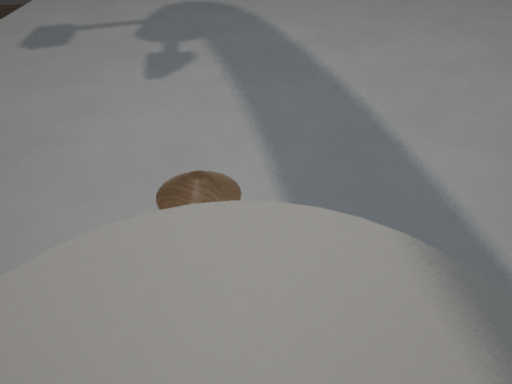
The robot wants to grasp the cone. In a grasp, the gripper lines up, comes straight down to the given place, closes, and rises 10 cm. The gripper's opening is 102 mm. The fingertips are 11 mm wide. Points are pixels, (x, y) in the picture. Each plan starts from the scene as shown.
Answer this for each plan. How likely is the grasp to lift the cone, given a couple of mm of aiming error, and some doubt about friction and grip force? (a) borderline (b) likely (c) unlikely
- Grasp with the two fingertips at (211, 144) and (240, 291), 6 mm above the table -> c
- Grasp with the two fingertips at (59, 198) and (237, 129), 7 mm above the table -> c
